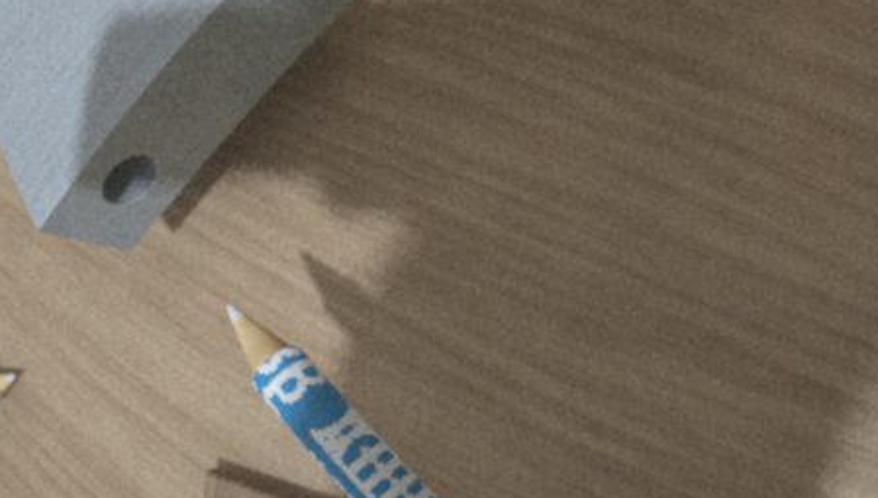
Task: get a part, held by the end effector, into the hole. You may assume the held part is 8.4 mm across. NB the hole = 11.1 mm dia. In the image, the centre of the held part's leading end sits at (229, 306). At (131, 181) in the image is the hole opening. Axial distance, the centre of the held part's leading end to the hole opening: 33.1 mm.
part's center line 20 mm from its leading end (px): (315, 411)
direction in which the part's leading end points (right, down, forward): [-0.69, -0.64, 0.34]
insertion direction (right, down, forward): [-0.68, -0.66, 0.32]
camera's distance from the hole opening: 11.5 cm
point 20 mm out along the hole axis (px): (185, 262)
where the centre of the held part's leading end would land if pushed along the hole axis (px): (127, 160)
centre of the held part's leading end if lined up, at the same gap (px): (230, 323)
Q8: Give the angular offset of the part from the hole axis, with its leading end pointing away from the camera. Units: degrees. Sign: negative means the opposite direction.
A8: 1.2
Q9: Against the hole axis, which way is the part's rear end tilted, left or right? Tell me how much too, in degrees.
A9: 0.7 degrees right
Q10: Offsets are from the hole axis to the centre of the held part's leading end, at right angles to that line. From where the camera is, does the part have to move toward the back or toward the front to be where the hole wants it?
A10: back
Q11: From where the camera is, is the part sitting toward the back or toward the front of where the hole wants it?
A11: front
